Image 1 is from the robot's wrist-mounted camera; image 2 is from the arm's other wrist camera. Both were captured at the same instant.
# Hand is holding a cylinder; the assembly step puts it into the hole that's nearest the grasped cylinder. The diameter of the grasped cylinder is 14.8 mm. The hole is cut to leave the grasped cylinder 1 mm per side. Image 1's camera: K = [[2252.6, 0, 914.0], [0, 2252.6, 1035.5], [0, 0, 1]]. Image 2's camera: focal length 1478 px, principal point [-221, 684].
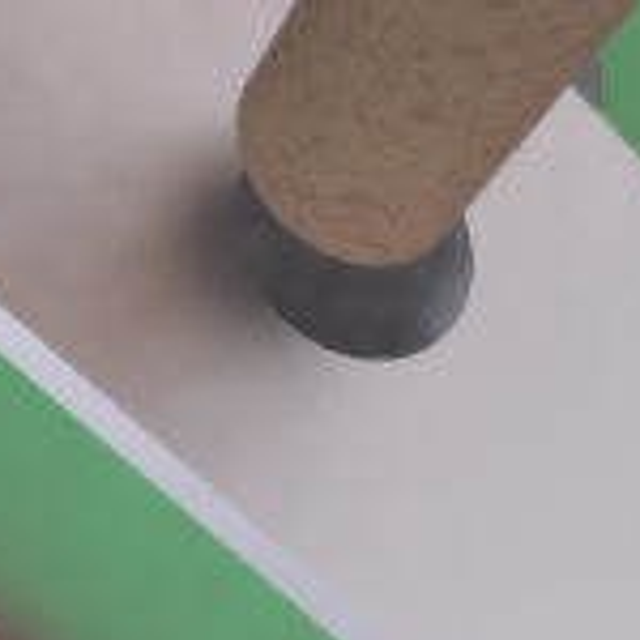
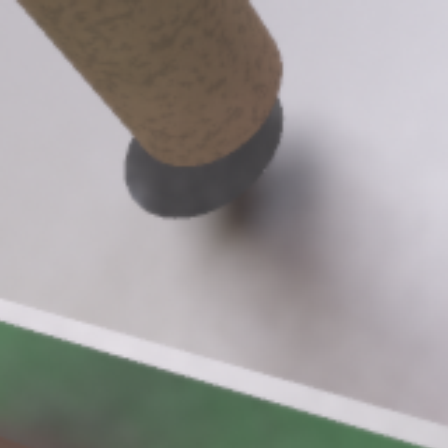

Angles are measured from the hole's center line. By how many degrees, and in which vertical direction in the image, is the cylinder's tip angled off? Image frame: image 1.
7° down

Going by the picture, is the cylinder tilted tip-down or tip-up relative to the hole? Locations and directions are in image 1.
tip-down

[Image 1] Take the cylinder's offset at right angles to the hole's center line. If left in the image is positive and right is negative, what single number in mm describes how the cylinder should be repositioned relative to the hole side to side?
-3.5 mm

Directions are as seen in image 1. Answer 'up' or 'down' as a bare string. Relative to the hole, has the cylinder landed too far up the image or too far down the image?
up

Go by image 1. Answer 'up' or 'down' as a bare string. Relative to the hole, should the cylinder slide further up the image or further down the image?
down

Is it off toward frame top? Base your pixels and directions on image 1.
Yes
